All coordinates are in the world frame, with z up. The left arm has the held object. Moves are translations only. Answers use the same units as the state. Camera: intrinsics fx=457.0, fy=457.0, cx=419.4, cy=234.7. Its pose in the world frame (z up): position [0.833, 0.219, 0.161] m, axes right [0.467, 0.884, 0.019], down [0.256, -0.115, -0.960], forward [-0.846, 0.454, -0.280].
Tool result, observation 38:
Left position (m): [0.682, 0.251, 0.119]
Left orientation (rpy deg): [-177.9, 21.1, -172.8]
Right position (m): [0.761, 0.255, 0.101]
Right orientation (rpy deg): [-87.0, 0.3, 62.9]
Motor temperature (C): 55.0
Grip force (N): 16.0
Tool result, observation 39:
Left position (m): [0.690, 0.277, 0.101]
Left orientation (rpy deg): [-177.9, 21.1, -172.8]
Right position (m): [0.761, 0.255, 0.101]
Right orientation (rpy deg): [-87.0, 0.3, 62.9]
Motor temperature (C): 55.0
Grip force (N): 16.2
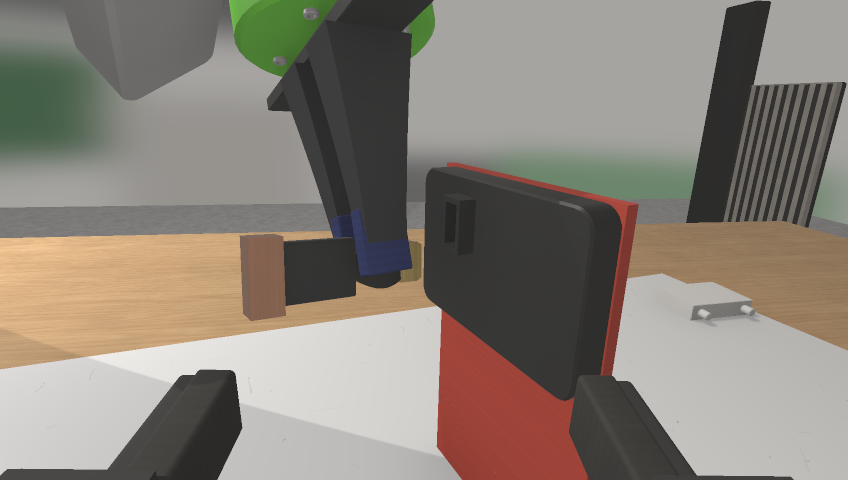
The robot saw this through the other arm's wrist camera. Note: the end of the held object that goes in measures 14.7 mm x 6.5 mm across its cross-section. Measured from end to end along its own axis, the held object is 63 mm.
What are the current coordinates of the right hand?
[0.761, 0.255, 0.101]
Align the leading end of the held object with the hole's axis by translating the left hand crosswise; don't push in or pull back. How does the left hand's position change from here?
[0.019, 0.000, 0.018]
